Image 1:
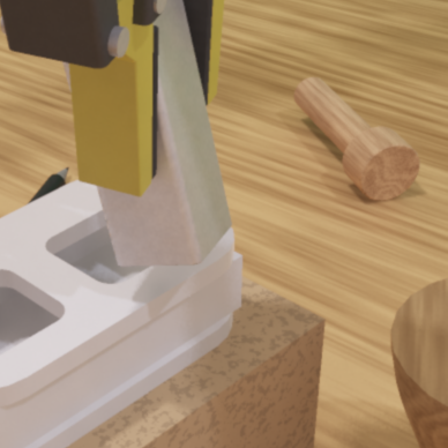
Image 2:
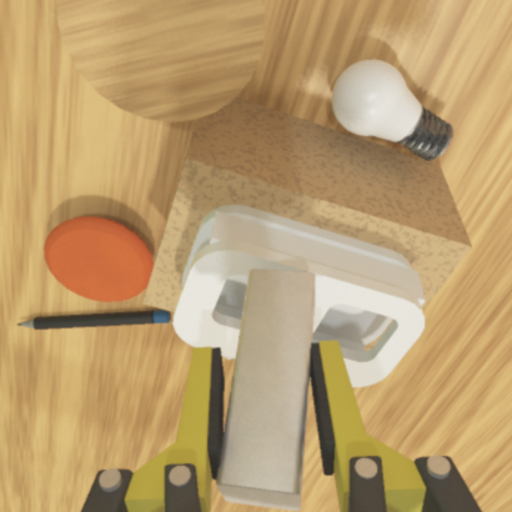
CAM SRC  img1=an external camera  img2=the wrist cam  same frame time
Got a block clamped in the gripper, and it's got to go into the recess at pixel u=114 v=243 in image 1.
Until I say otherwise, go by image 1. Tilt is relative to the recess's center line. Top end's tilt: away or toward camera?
away

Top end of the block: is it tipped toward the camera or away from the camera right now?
away

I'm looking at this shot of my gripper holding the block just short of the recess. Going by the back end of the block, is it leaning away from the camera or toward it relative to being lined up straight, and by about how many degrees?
Away from the camera, 11°

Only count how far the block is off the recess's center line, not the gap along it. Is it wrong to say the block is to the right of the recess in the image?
No

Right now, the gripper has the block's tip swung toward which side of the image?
Right

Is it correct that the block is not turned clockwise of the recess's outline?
Yes

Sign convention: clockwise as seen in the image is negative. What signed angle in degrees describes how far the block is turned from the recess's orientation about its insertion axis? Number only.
22

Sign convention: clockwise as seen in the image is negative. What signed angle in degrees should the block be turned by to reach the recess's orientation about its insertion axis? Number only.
-22

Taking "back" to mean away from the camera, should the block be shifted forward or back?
back

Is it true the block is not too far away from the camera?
Yes
